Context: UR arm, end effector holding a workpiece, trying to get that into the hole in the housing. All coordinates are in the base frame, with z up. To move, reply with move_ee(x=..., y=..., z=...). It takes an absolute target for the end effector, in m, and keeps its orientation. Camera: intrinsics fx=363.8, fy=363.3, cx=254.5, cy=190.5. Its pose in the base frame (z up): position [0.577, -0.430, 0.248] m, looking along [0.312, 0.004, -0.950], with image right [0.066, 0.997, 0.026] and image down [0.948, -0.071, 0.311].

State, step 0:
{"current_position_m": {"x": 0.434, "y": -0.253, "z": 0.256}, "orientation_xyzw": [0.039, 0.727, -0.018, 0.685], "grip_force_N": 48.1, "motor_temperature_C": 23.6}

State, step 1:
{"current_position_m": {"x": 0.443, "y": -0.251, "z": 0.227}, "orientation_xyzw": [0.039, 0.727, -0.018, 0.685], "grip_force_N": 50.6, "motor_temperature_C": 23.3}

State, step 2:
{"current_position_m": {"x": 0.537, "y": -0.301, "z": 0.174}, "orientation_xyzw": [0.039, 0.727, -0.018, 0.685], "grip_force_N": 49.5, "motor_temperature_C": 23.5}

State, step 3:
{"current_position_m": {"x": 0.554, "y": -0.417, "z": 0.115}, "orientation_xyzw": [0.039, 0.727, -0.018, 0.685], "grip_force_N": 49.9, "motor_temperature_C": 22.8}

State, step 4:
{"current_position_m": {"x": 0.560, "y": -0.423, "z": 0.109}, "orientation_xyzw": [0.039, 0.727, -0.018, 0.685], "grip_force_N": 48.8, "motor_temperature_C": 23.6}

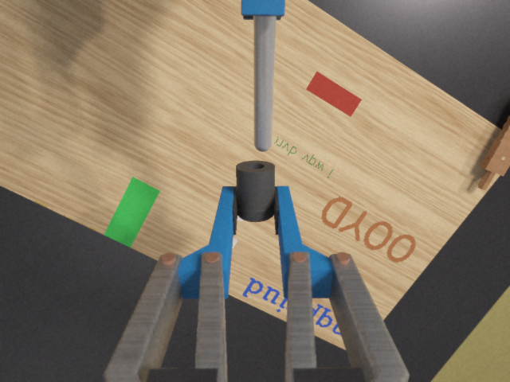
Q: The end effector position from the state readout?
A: {"x": 0.560, "y": -0.423, "z": 0.109}

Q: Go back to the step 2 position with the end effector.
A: move_ee(x=0.537, y=-0.301, z=0.174)

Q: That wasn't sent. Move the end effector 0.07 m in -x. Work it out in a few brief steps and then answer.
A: Now at {"x": 0.560, "y": -0.423, "z": 0.109}
Move by {"x": -0.070, "y": 0.000, "z": 0.000}
x: 0.560 - 0.070 = 0.490
y: -0.423 + 0.000 = -0.423
z: 0.109 + 0.000 = 0.109
Answer: move_ee(x=0.490, y=-0.423, z=0.109)
